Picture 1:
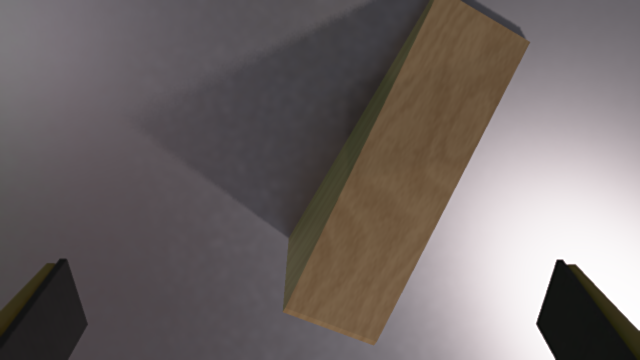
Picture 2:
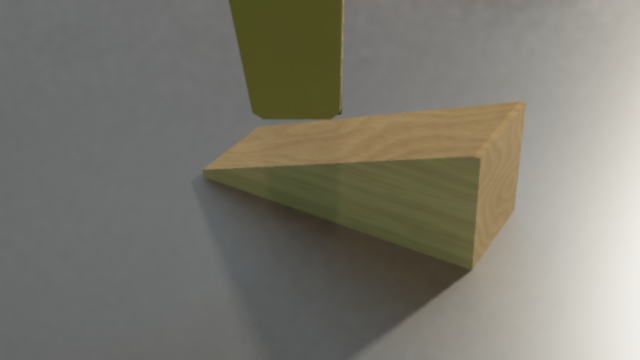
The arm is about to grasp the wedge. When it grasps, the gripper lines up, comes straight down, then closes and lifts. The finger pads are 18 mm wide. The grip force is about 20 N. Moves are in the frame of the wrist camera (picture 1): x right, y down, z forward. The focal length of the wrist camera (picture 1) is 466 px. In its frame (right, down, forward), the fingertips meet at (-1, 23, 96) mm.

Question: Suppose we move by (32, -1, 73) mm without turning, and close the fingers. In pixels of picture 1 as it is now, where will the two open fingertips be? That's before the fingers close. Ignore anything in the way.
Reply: (270, 241) and (535, 241)

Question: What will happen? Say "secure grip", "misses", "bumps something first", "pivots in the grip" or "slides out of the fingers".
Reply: secure grip
